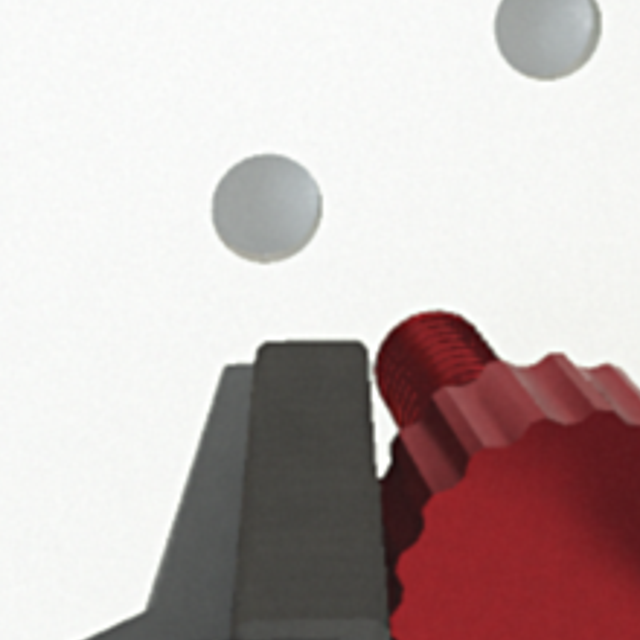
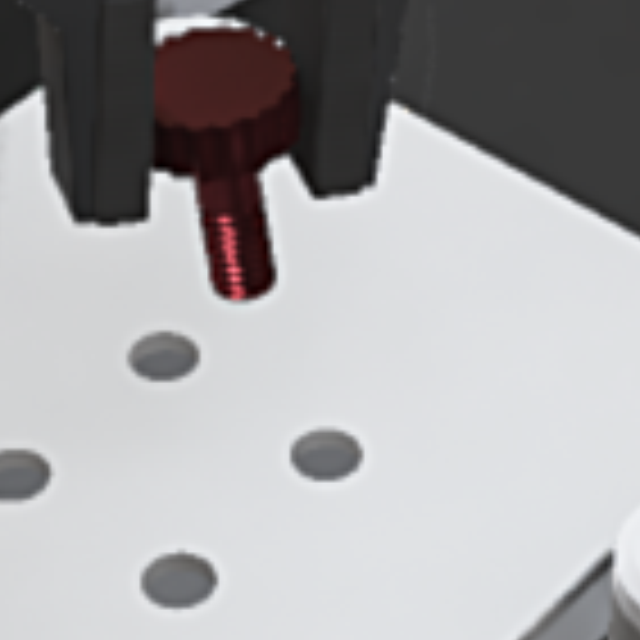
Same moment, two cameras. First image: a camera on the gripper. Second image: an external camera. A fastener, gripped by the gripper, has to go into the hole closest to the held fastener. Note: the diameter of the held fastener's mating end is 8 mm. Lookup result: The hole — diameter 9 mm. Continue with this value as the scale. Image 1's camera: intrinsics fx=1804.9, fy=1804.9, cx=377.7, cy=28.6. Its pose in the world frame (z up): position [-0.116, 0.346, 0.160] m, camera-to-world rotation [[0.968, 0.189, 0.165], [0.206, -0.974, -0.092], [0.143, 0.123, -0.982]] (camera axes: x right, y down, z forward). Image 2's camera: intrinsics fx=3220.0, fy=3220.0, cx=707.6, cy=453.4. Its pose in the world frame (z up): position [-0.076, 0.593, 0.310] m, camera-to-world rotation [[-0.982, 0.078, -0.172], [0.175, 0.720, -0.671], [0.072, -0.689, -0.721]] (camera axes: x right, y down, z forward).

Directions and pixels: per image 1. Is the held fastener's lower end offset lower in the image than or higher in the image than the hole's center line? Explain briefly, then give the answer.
Tip at [429, 364], hole at [267, 208]
Gap along the axis ≈ 27.8 mm
Pushed straight in, it lands at [370, 258]
Its miss has a component of 53.5 px down in the image
Scale that way ≈ 12.24 px/mm
Offset = 53.5 / 12.24 = 4.4 mm
=> lower

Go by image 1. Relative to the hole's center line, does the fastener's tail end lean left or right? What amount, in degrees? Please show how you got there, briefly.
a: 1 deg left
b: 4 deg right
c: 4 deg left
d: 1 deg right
Tip at [429, 364]
30 mm back along its center line: [578, 590]
If it were straight, that would be at [534, 551]
The difference has a component of 45.9 px right
At about 19.9 px/mm, that's 45.9 / 19.9 = 2.3 mm
Its tail end leans asin(2.3 / 30) = 4° that way, so its tip points left
=> b

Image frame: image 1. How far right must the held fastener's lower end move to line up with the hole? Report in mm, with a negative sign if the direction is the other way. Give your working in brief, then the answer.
Tip at [429, 364], hole at [267, 208]
Gap along the axis ≈ 27.8 mm
Pushed straight in, it lands at [370, 258]
Its miss has a component of 103.1 px right
Scale that way ≈ 12.45 px/mm
Offset = 103.1 / 12.45 = 8.3 mm
=> -8.3

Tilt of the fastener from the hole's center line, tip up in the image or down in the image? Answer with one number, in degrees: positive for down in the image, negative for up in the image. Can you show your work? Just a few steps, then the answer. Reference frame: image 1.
Tip at [429, 364]
30 mm back along its center line: [578, 590]
If it were straight, that would be at [534, 551]
The difference has a component of 43.2 px down in the image
At about 19.44 px/mm, that's 43.2 / 19.44 = 2.2 mm
Its tail end leans asin(2.2 / 30) = 4° that way, so its tip points up in the image
=> -4

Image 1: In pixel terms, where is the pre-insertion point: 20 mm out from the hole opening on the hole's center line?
[291, 273]

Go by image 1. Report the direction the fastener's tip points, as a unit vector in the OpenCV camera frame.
[-0.22, -0.19, 0.96]

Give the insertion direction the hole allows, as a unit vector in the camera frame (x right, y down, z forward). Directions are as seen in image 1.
[-0.14, -0.12, 0.98]

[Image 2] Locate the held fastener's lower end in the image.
[244, 281]

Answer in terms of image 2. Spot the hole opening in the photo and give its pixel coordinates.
[326, 454]

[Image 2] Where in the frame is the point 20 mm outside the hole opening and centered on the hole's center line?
[324, 339]

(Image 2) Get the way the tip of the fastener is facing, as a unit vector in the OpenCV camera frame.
[0.03, 0.72, 0.69]

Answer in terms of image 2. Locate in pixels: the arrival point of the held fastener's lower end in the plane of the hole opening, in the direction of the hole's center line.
[251, 445]

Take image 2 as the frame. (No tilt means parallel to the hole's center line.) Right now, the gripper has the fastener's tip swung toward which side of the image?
Right

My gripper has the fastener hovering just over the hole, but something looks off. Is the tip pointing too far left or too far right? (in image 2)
Too far right.

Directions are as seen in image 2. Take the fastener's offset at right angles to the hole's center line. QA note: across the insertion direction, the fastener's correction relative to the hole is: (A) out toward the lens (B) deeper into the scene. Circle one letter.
A

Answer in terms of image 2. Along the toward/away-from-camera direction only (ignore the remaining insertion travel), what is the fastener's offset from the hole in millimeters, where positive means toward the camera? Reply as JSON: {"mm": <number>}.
{"mm": -2.0}
